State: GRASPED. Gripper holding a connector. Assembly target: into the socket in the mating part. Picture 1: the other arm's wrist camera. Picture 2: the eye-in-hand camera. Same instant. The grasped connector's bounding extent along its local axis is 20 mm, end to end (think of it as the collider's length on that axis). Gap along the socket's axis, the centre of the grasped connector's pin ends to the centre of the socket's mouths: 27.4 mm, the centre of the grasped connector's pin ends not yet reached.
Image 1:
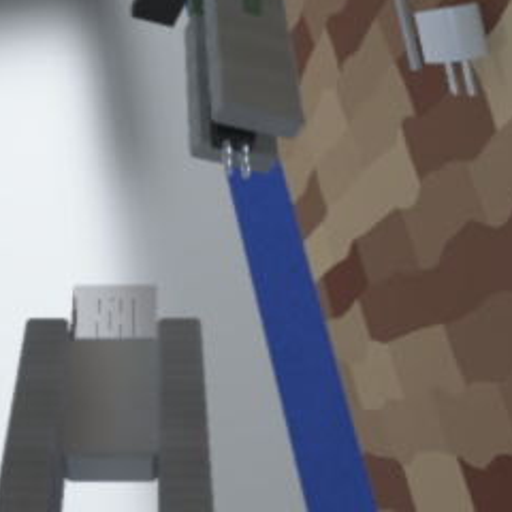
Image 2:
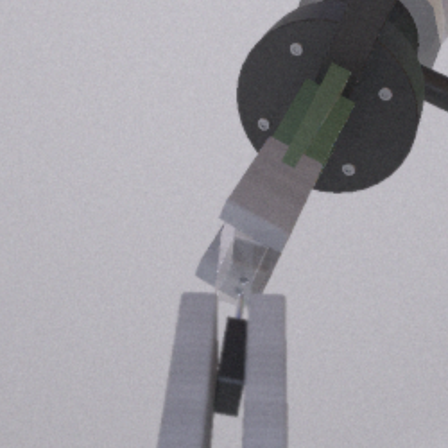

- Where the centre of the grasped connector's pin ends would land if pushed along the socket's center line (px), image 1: [250, 319]
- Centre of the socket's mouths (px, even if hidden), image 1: [116, 298]
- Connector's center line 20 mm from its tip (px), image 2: [228, 396]
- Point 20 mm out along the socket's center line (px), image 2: [237, 358]
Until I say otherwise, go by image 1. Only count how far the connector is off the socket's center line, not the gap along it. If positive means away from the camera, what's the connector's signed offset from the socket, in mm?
+7.6 mm
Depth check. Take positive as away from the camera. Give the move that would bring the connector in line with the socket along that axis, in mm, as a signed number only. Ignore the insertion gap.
-7.6
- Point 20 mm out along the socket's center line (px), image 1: [119, 188]
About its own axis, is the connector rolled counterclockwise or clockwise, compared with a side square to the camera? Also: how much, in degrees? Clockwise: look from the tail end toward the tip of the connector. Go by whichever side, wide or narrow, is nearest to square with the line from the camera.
Hard to tell from this view: probably between 7° clockwise and 25° counterclockwise. A closer look or another angle would help.
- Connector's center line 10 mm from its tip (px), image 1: [232, 132]
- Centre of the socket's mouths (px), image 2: [241, 286]
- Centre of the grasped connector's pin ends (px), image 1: [236, 174]
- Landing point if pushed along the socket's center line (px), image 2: [246, 208]
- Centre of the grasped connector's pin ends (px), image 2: [240, 303]
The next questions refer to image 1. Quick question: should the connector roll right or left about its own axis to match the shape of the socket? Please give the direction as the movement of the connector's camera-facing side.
Left
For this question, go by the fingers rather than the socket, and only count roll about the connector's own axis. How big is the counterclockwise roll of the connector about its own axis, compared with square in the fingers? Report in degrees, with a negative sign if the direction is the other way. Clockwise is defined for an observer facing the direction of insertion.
-8
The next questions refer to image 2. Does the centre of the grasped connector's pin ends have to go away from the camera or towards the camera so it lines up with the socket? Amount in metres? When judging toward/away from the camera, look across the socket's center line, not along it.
Away, 0.0228 m
